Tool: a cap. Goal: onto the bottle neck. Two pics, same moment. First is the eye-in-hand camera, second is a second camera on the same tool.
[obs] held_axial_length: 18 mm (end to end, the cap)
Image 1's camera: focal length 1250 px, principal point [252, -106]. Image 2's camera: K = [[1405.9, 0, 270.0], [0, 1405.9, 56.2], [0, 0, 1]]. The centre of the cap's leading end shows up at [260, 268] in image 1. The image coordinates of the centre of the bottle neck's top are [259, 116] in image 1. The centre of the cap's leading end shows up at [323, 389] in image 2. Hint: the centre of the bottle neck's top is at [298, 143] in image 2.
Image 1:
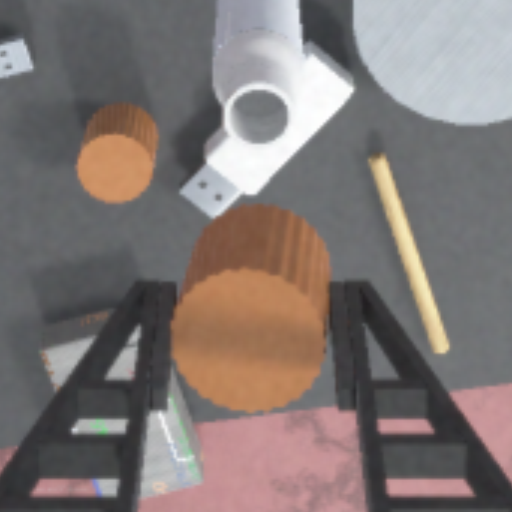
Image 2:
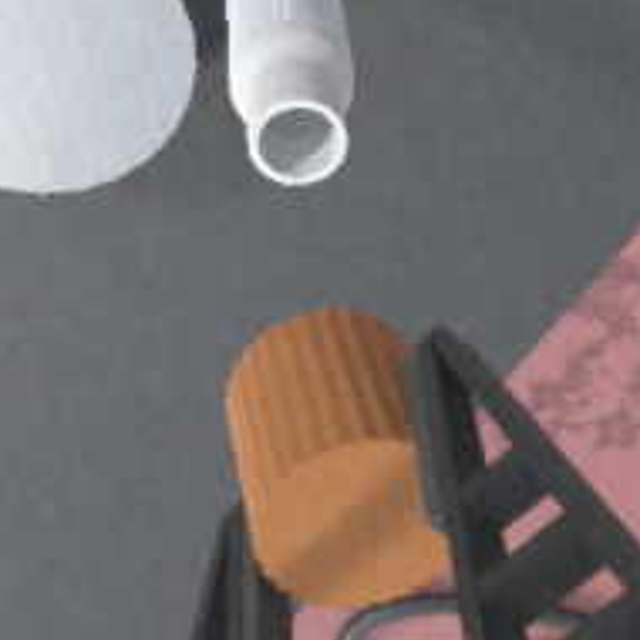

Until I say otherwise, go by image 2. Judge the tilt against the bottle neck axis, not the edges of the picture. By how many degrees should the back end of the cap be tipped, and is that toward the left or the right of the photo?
7°, toward the left.

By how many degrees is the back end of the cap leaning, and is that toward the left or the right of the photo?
7°, toward the right.
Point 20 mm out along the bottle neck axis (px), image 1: [259, 175]
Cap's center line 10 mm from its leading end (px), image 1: [253, 308]
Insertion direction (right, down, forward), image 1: [0.00, -0.27, 0.96]
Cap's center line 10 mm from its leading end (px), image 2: [345, 463]
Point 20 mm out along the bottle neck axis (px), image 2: [307, 236]
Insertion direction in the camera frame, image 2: [-0.03, -0.46, 0.89]
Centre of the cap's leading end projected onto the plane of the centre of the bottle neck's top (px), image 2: [298, 143]
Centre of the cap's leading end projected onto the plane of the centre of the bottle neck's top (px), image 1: [259, 116]
